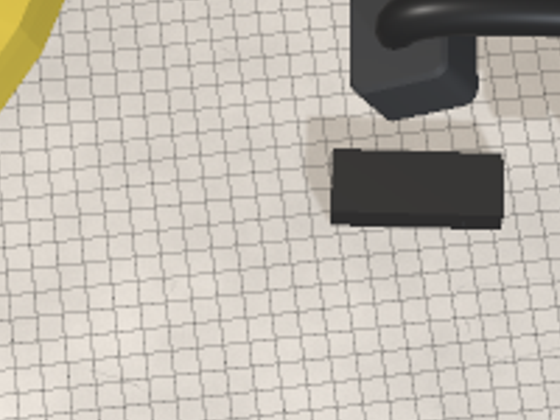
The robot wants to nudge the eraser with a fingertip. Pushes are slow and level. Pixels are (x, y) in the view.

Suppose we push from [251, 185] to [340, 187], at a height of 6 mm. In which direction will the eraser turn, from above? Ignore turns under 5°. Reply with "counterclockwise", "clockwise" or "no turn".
no turn
